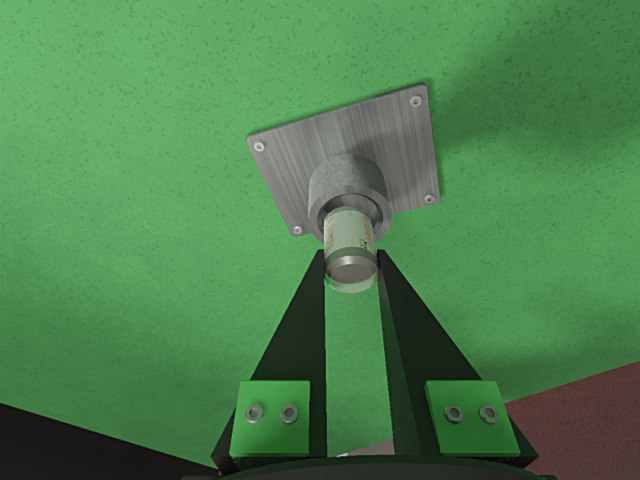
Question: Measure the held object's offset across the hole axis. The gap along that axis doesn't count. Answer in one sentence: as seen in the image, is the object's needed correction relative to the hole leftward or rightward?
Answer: Its needed correction is rightward.
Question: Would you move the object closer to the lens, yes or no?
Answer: No
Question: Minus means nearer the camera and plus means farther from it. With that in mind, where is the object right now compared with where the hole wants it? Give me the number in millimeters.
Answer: -1.8 mm
